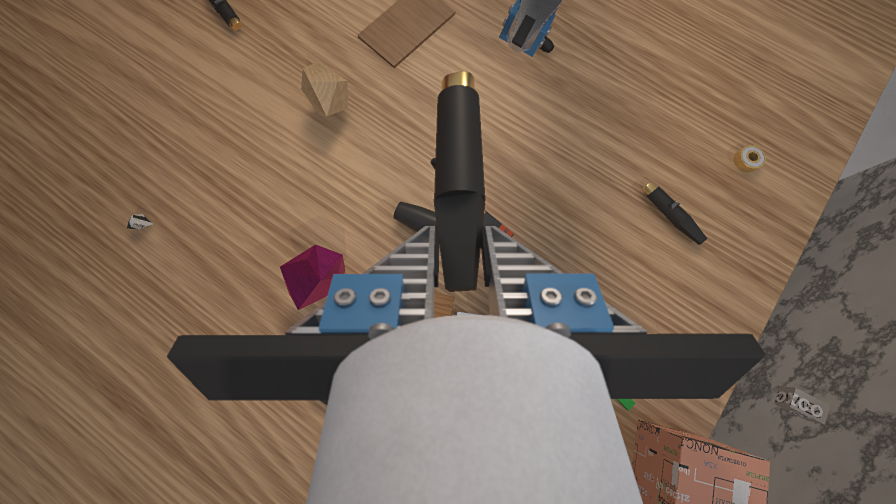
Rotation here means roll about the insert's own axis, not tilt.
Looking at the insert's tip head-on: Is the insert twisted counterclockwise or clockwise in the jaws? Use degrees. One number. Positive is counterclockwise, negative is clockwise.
-18

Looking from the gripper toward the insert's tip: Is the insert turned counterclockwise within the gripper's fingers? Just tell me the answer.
yes

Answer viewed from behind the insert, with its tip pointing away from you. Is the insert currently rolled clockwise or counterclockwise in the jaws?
counterclockwise
